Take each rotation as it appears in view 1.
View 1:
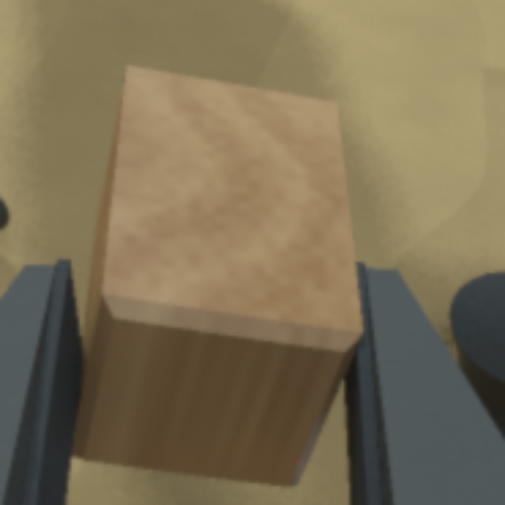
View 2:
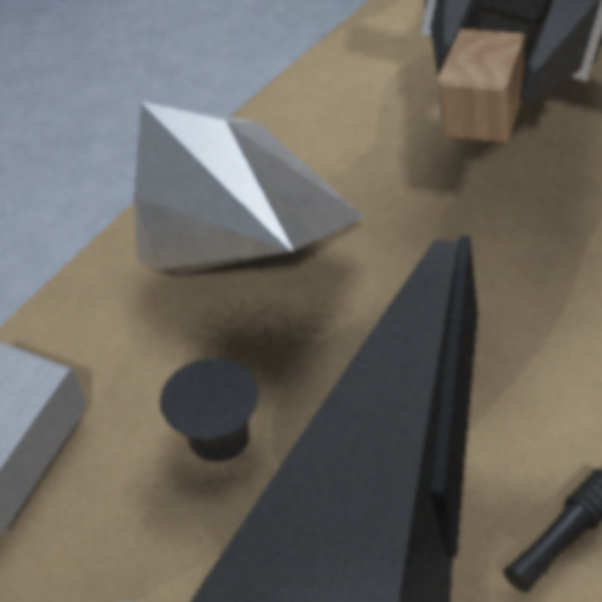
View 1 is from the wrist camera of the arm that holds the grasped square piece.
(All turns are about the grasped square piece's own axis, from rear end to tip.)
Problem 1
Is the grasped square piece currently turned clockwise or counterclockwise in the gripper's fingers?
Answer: clockwise
